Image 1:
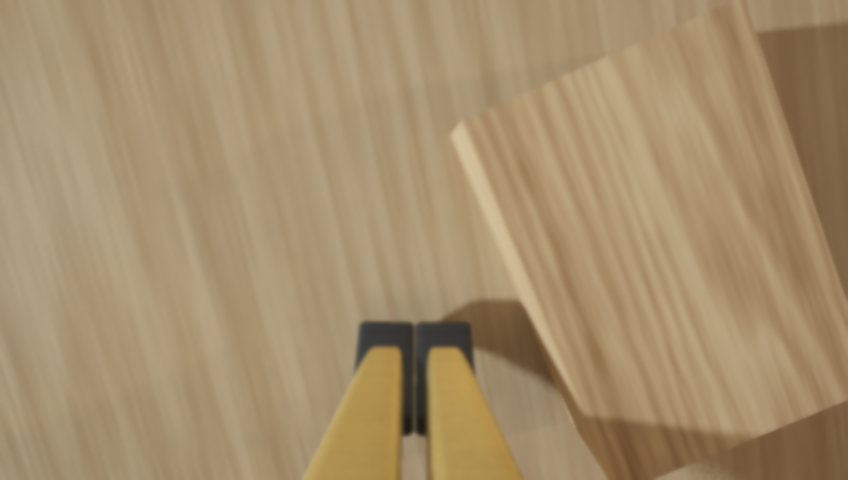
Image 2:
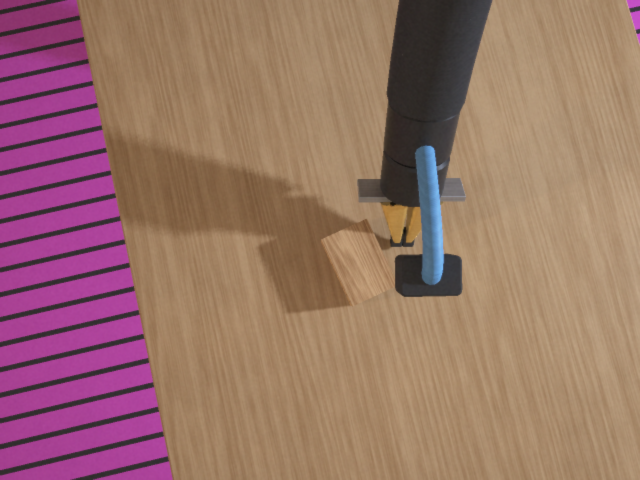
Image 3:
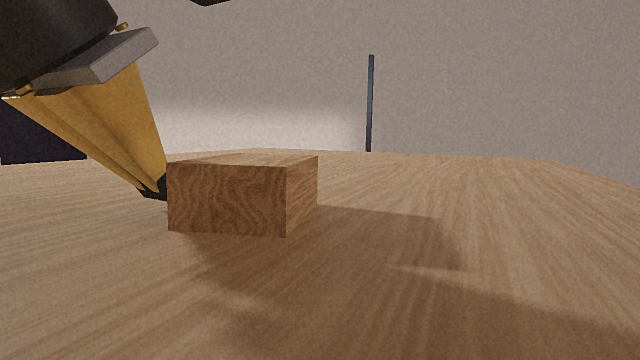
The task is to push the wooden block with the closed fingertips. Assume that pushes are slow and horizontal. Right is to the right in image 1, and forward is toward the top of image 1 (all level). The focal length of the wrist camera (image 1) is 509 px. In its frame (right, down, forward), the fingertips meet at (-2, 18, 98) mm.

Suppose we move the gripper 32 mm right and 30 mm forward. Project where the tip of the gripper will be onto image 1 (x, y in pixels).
(586, 177)

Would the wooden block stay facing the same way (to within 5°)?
No.

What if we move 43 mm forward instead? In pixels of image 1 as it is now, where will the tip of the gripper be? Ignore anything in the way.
(414, 103)

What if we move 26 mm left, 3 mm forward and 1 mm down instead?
(282, 315)
